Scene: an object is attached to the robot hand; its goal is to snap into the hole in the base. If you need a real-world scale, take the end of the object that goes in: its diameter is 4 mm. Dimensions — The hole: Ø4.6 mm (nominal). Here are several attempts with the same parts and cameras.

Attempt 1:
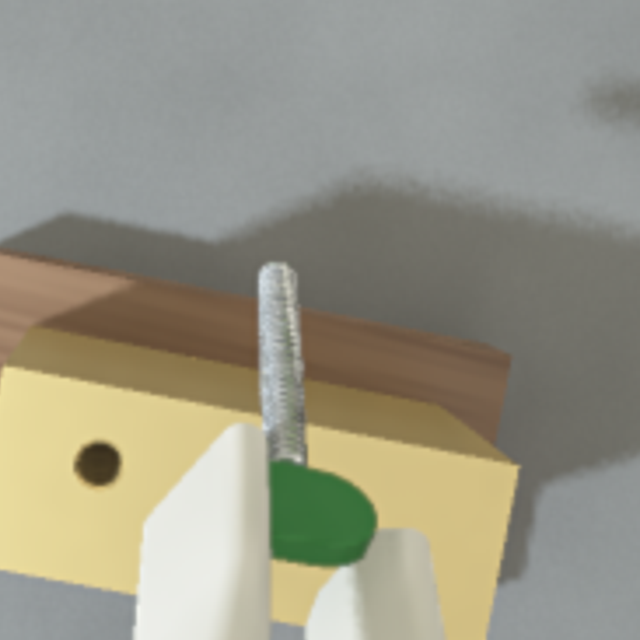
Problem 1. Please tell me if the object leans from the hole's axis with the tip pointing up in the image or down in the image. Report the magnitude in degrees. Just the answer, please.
up, 25°
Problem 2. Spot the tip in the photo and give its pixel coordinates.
(277, 276)
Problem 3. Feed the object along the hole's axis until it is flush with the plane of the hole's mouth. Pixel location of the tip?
(275, 275)
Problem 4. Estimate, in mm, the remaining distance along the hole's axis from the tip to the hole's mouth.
Hard to tell when looking along the axis: about 0 to 11 mm. A side view would settle it.

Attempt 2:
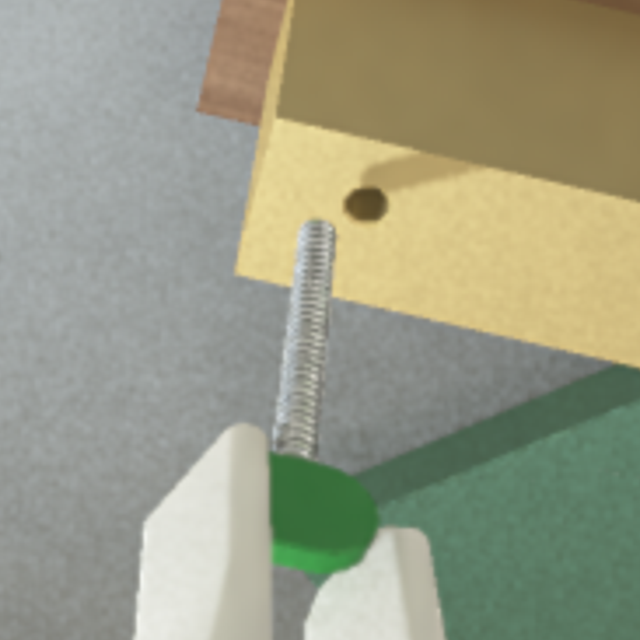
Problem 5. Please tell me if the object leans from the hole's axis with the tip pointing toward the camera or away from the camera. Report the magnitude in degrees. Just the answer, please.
0°
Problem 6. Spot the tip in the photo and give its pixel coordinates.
(317, 232)
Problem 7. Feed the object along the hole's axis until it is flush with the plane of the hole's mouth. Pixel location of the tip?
(322, 193)
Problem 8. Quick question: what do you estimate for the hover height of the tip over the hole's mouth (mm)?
7.3 mm

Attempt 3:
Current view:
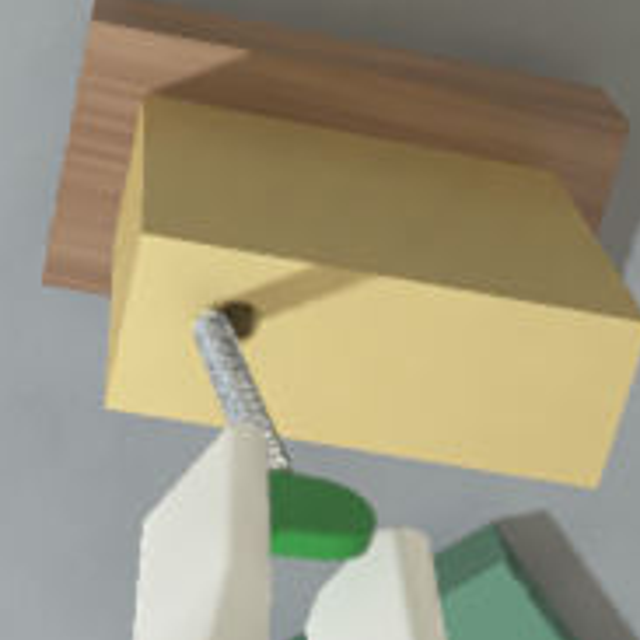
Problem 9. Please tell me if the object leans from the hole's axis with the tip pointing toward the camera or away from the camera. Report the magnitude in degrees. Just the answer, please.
away, 3°
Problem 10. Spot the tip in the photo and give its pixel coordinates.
(210, 327)
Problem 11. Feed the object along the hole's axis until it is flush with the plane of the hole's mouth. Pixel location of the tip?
(210, 322)
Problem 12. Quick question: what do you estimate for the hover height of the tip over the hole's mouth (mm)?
1.4 mm

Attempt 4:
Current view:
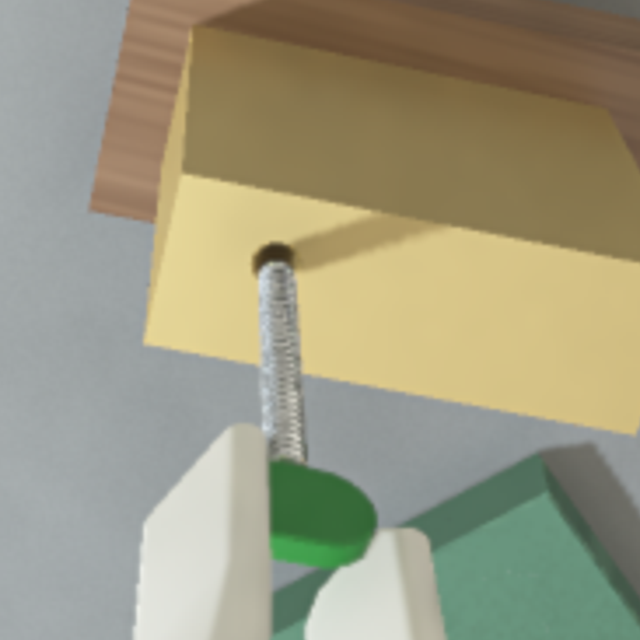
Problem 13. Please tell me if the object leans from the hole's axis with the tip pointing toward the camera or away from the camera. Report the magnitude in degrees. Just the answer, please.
0°
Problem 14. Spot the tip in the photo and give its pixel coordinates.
(277, 276)
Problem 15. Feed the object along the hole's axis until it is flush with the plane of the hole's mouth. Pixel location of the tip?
(276, 264)
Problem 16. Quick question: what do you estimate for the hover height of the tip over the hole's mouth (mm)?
2.8 mm
